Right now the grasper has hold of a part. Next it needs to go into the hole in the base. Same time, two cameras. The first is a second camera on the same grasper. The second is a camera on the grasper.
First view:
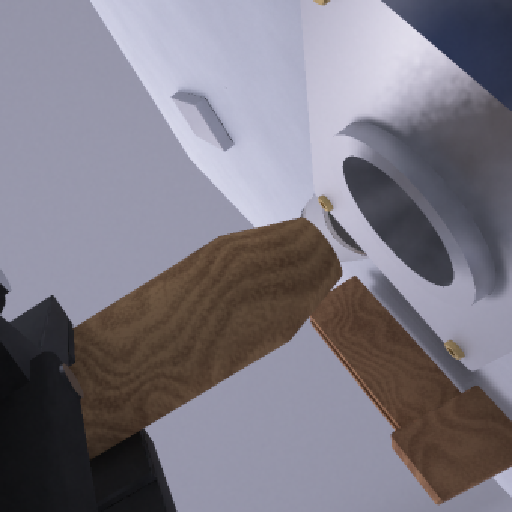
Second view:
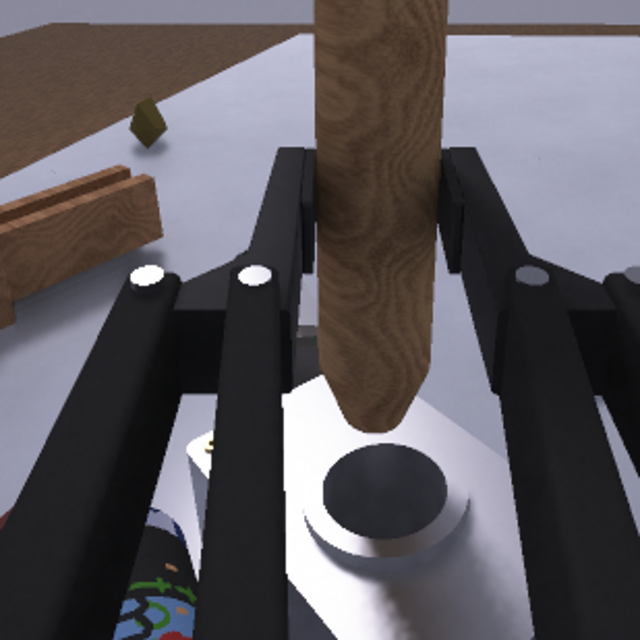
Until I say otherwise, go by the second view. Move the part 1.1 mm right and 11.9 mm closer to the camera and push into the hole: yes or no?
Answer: No. Swing the part's tail end 4° left and 5° farther from the camera, pivoting on its tip. Then make that move, and guide it straight in.
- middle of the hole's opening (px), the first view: [394, 221]
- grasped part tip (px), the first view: [319, 247]
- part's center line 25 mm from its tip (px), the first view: [206, 316]
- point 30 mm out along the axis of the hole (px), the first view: [241, 321]
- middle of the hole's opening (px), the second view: [384, 487]
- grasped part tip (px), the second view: [373, 410]
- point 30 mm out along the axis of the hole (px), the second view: [374, 366]
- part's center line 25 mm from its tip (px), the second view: [374, 318]
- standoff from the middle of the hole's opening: 10.1 mm
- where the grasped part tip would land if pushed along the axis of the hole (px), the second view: [376, 448]
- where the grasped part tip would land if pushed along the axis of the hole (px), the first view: [366, 216]
